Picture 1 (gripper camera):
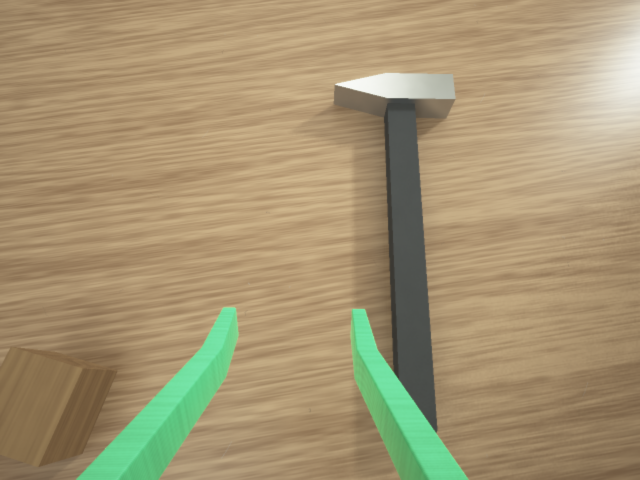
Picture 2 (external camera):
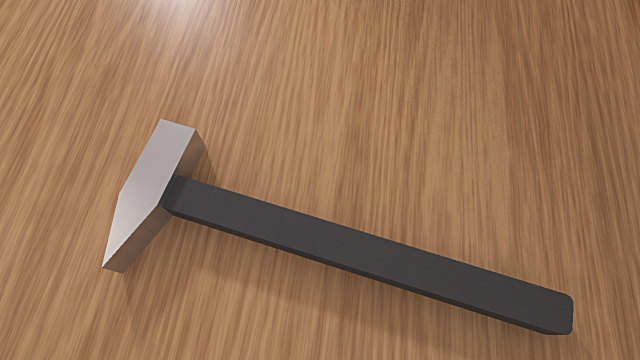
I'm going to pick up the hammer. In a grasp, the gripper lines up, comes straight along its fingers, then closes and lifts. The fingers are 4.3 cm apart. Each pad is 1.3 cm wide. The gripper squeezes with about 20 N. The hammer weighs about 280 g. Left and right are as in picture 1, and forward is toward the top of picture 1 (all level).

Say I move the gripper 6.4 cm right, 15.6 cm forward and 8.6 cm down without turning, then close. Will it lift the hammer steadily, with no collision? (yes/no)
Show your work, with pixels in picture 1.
Open fingertips: (366, 117) and (426, 118)
Their height above the table: 1.2 cm
Way in: clear.
The fingers overlap it by 1.2 cm from their tips.
Width at the pads: 1.9 cm
Once gripped, the pads press on it head-on.
Weight: about 280 g
Center of mass: (403, 115)
The pads can hold that.
Answer: yes
